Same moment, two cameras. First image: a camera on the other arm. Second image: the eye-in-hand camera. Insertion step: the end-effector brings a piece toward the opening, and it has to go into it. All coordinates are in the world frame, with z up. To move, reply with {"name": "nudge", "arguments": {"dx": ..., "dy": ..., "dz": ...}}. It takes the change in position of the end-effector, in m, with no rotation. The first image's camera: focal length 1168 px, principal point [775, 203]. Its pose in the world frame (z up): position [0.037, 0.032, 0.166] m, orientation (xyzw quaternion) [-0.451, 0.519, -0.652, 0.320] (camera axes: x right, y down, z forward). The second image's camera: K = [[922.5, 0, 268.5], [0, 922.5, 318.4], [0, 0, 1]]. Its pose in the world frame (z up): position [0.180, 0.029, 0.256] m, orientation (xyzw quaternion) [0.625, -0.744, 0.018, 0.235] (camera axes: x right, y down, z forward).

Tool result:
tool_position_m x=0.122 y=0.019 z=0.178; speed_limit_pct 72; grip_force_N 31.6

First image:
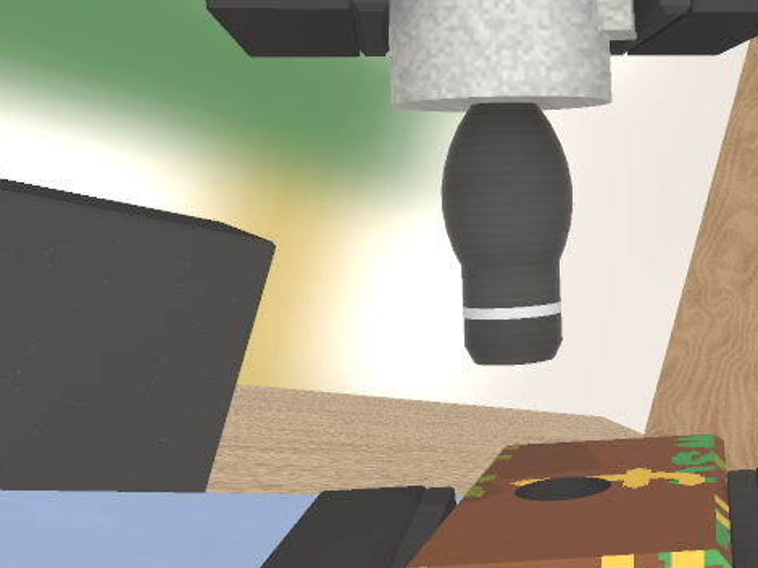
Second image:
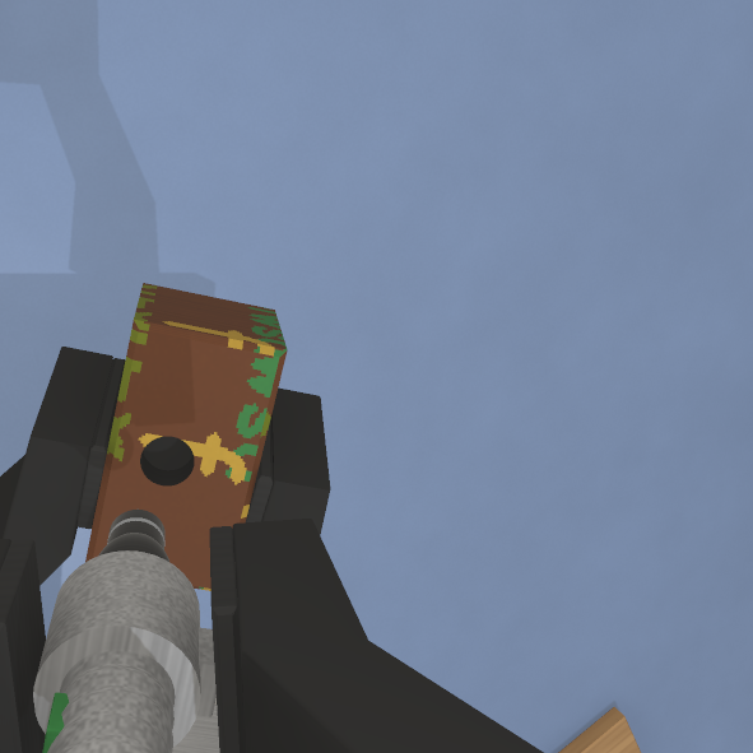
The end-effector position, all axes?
x=0.122 y=0.019 z=0.178
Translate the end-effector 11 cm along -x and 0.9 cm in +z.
{"name": "nudge", "arguments": {"dx": -0.110, "dy": 0.000, "dz": 0.009}}
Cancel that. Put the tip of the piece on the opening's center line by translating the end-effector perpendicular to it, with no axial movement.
{"name": "nudge", "arguments": {"dx": 0.004, "dy": -0.004, "dz": 0.001}}
